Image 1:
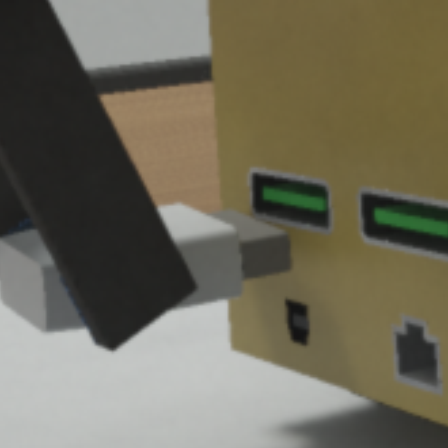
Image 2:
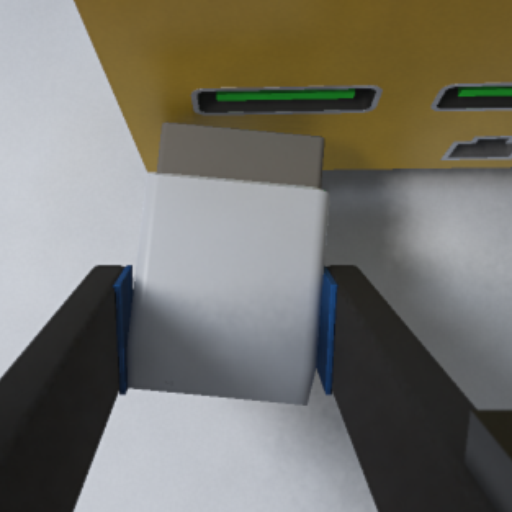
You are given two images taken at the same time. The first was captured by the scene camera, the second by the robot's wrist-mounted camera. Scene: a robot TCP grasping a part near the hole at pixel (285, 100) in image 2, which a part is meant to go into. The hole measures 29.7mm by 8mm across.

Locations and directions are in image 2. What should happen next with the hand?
Swing the part's rear end 6° to the right, pivoting on its tip. Turn it 2° anticlockwise, as seen from its rear end. Move the part 0.74 cm to the right and 0.76 cm toward the viewer. Then guide it straight in.
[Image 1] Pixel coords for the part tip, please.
(260, 238)
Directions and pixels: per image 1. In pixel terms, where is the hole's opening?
(289, 199)
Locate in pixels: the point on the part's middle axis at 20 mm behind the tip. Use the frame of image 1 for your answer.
(161, 257)
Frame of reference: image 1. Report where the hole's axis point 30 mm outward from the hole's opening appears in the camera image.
(144, 224)
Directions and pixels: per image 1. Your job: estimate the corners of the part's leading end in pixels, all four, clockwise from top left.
(229, 207), (289, 232), (292, 272), (232, 244)
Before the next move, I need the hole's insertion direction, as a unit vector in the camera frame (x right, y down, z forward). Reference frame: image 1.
[0.84, -0.03, 0.54]
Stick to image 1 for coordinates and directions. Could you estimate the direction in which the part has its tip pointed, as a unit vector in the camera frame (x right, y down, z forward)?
[0.89, -0.07, 0.45]
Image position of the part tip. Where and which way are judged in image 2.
(243, 136)
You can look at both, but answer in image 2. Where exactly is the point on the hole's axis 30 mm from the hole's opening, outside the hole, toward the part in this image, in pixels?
(287, 274)
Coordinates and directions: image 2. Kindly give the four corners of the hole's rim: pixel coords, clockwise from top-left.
(196, 91), (377, 87), (369, 110), (199, 112)
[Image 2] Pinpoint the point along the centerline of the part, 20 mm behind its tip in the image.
(232, 244)
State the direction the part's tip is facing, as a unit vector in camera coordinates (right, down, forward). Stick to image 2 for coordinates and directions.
[0.10, -0.99, 0.11]
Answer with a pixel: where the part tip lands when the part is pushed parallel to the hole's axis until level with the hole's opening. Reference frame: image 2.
(242, 121)
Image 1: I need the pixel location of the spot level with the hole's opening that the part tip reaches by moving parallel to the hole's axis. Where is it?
(273, 236)
